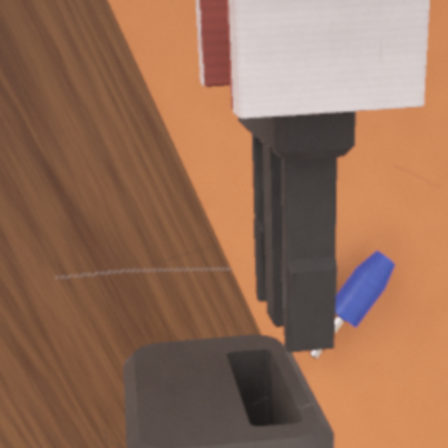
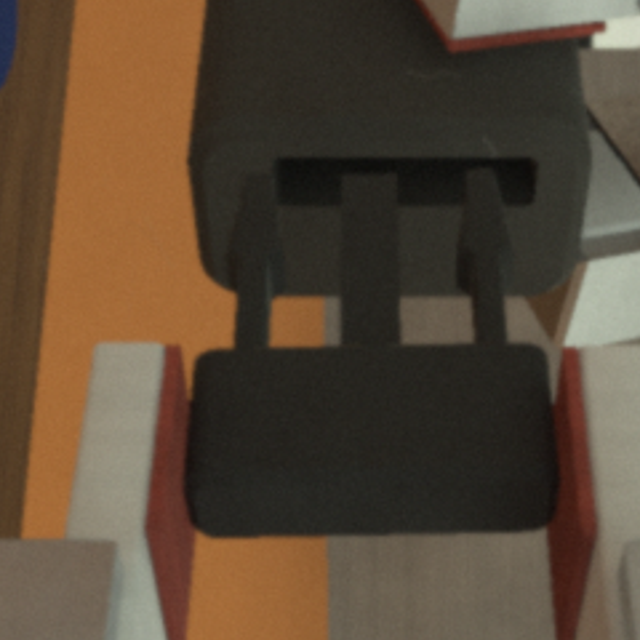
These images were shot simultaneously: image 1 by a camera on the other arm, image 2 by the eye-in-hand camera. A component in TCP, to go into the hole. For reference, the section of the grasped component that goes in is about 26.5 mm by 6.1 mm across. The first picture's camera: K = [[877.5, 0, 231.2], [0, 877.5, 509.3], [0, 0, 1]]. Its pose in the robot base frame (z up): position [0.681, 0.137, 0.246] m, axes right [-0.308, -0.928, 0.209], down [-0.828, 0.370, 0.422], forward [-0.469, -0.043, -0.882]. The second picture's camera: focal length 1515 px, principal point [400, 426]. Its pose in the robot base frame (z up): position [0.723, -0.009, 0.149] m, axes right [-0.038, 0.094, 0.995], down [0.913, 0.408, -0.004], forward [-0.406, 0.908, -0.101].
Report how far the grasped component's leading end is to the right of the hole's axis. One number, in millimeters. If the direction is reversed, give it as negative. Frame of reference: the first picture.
+4
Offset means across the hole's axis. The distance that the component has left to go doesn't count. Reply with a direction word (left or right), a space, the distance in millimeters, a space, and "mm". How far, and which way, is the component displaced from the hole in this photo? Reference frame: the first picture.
right 4 mm
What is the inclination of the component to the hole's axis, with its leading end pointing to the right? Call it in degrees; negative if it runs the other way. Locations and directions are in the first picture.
-0.2
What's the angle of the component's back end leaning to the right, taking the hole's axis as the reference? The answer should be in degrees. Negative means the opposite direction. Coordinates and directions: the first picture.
+0.2
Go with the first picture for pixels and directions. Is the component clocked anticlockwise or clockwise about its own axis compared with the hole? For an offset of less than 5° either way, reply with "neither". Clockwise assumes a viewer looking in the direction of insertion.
neither
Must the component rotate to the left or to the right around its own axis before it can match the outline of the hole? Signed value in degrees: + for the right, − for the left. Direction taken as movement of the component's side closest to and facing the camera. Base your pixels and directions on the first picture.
-1.3
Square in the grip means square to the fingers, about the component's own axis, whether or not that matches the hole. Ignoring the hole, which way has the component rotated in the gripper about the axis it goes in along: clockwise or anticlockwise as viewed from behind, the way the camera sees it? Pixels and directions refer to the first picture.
anticlockwise
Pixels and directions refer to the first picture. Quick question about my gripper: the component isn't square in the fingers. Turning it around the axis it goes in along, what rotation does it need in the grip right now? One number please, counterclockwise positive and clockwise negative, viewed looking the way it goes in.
-1.5°
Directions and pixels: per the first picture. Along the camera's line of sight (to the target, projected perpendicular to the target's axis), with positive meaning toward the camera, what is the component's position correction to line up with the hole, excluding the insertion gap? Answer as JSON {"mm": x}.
{"mm": 4}
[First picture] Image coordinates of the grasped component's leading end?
[292, 320]
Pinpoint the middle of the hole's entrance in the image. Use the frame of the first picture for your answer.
[261, 384]
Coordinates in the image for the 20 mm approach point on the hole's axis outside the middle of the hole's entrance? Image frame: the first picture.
[256, 234]
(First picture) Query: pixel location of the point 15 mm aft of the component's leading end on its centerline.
[291, 206]
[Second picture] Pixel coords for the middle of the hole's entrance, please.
[404, 182]
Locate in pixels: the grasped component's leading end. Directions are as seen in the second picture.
[370, 194]
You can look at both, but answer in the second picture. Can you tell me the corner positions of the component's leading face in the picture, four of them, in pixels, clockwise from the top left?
[244, 173], [494, 168], [491, 215], [249, 220]
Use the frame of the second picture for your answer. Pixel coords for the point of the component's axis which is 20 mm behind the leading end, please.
[371, 347]
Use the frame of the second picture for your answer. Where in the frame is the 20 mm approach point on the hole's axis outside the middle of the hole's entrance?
[407, 325]
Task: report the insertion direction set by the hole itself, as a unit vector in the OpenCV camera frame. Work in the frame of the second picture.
[-0.01, -0.78, 0.63]
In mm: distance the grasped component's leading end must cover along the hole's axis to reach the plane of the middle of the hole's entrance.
7 mm
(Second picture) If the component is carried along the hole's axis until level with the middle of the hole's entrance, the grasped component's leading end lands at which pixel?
[370, 144]
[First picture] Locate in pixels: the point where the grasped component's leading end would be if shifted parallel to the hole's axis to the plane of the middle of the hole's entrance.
[292, 371]
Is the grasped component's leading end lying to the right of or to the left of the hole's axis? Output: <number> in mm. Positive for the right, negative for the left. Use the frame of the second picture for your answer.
-3
